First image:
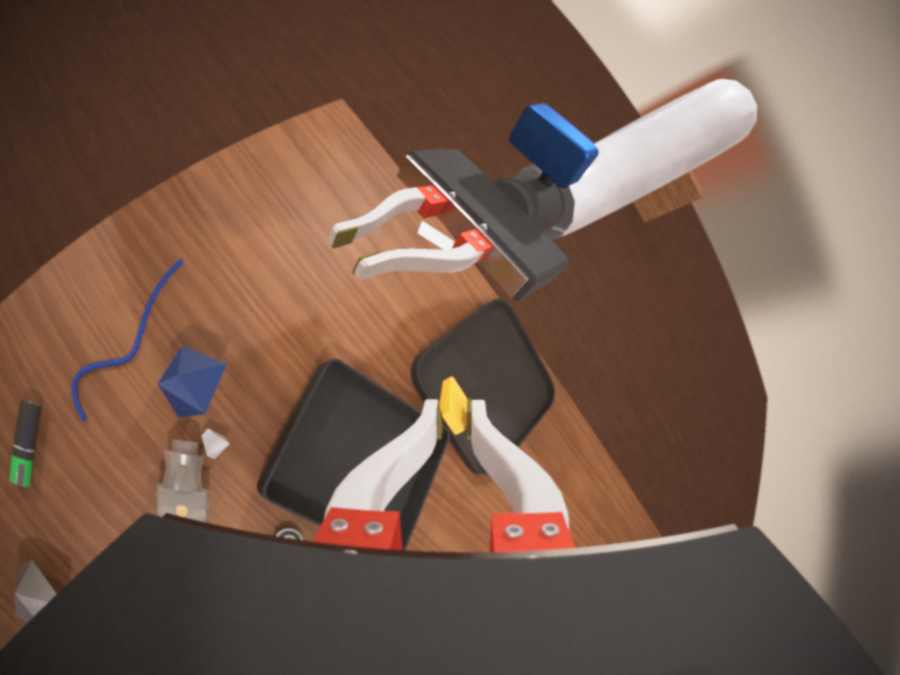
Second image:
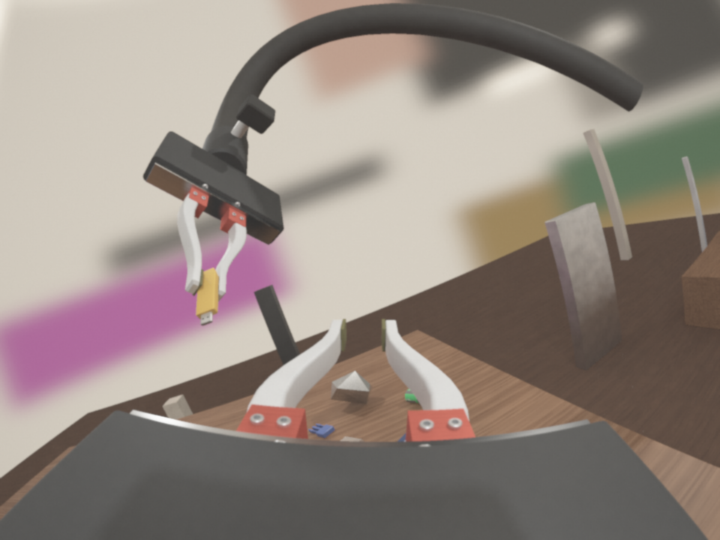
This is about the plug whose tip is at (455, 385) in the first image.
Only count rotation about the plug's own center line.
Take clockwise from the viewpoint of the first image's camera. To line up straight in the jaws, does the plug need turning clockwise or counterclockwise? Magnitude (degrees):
clockwise, 31°
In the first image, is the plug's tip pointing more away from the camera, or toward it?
away
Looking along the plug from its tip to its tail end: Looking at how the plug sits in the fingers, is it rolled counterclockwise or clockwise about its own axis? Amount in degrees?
clockwise, 31°
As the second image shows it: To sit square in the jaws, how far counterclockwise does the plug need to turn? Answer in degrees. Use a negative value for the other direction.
31
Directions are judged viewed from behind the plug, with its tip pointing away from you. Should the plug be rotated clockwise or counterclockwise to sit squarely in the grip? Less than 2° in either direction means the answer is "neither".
clockwise
